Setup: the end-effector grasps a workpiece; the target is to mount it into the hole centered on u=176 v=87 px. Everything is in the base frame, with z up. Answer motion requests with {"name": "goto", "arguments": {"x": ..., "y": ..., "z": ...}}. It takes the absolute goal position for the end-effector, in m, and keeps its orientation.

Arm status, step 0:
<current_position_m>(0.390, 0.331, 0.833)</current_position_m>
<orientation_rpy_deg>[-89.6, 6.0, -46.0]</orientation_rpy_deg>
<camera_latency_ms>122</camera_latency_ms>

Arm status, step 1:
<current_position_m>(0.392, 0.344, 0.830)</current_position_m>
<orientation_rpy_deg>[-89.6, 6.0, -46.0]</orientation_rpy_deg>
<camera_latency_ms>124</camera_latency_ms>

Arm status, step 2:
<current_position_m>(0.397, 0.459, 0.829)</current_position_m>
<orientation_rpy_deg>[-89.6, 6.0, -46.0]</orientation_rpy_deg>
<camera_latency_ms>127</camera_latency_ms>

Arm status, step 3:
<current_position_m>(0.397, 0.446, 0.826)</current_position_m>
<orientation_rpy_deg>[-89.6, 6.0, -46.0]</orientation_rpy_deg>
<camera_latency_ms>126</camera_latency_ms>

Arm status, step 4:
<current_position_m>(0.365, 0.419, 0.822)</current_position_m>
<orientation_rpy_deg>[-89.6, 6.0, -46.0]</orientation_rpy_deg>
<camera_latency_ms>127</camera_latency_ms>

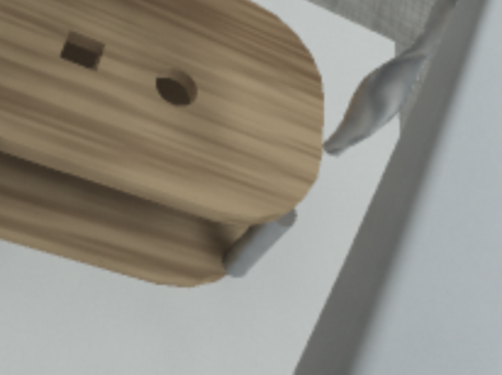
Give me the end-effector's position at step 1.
(0.392, 0.344, 0.830)

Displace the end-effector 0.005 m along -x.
{"name": "goto", "arguments": {"x": 0.360, "y": 0.419, "z": 0.822}}

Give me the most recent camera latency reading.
127 ms
